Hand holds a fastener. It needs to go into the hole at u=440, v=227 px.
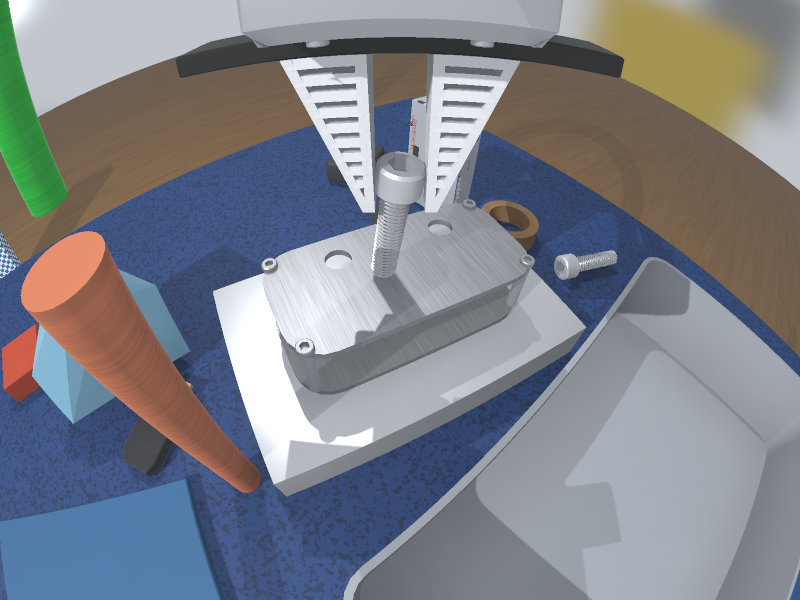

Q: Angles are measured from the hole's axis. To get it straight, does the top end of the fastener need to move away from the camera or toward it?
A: Away
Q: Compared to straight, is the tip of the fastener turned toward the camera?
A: No
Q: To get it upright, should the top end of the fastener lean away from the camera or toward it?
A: away
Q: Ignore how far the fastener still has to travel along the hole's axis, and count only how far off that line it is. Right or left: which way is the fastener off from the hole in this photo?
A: It's off to the left.
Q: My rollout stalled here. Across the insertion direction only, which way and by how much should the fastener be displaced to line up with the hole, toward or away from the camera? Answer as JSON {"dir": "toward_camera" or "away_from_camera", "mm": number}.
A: {"dir": "away_from_camera", "mm": 33.6}
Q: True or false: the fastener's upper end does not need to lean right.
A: true
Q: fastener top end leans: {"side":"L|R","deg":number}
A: {"side":"R","deg":6}
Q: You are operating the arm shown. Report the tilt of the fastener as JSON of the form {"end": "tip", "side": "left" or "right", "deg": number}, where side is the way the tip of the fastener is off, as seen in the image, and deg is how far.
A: {"end": "tip", "side": "left", "deg": 6}
